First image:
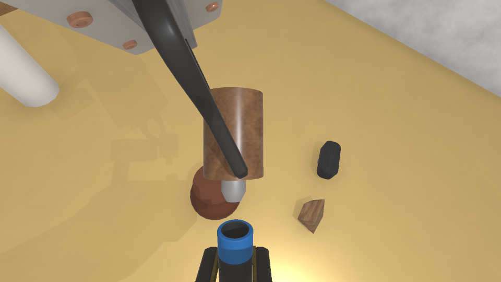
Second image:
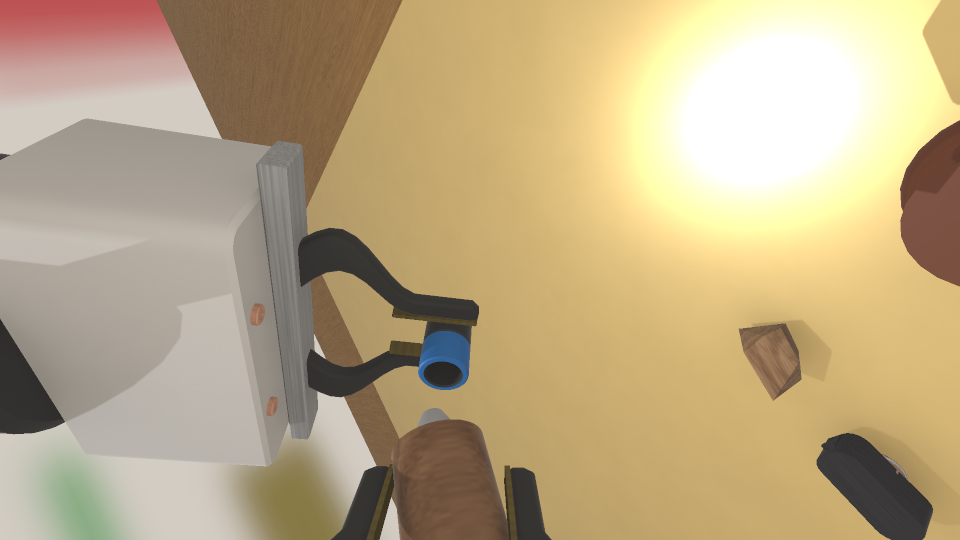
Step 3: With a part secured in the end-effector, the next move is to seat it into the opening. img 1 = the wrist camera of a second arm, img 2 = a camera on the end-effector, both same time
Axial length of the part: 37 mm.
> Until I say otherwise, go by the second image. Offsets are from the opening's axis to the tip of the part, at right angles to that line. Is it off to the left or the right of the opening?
left
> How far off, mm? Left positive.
1.5 mm
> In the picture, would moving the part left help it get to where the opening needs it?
No
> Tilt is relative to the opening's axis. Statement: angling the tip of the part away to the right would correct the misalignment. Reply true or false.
true
